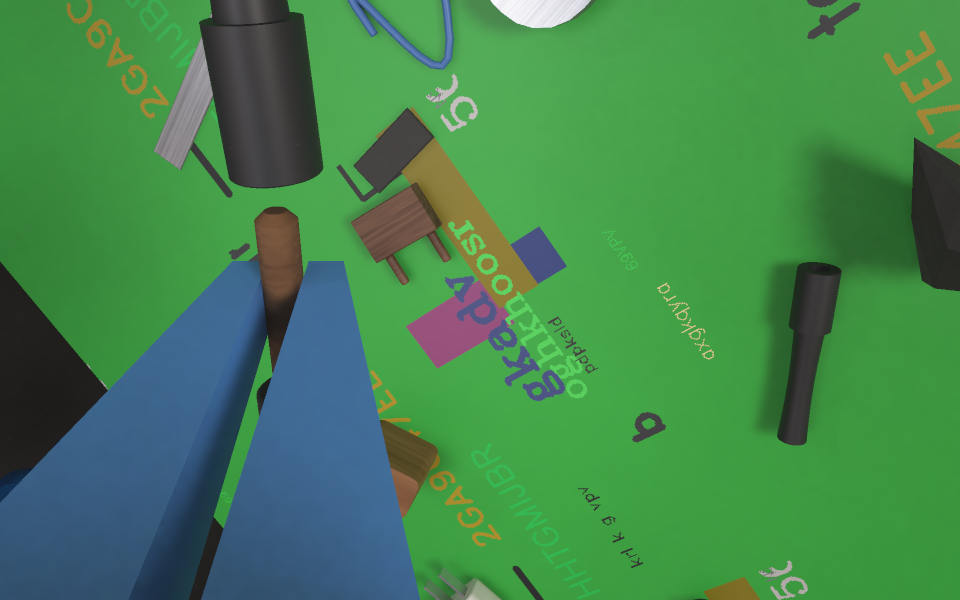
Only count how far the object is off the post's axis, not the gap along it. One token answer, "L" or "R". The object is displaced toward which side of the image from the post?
R

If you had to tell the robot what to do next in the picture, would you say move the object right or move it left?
I'd say move it left.

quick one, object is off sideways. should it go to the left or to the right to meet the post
to the left

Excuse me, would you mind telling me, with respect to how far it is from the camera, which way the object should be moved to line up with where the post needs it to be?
Nearer the camera

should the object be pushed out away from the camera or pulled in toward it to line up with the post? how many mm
pulled in toward the camera, 4.1 mm

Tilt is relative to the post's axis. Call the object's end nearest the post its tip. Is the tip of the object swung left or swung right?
It's swung right.

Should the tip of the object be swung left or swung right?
It should be swung left.
